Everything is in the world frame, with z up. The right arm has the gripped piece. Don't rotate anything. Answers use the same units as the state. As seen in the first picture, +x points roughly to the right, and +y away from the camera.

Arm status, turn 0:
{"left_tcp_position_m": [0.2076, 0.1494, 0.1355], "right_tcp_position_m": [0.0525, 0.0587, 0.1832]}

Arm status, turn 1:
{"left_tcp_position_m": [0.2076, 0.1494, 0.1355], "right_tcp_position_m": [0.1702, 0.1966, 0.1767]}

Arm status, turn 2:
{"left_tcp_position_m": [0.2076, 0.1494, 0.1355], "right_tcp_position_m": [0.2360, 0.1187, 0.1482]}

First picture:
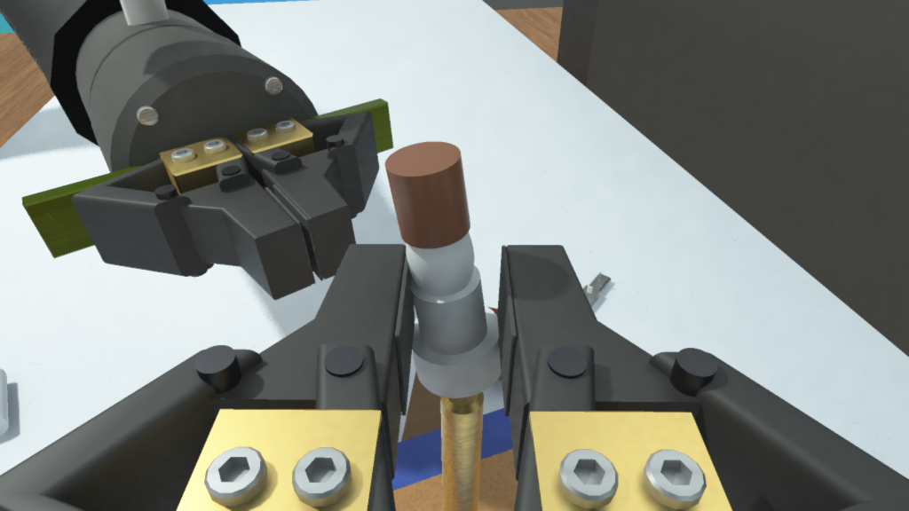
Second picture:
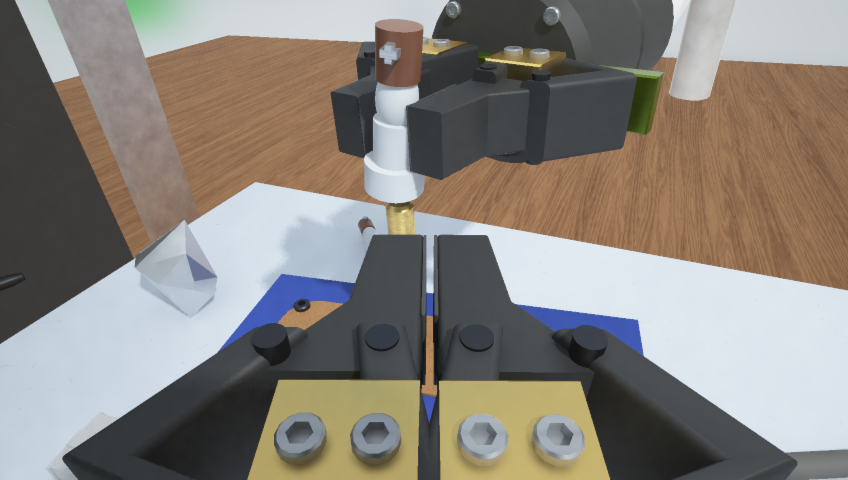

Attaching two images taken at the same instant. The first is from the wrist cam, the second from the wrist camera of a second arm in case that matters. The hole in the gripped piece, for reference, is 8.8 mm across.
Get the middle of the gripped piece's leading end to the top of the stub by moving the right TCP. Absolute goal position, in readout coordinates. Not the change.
[0.2361, 0.1166, 0.1425]
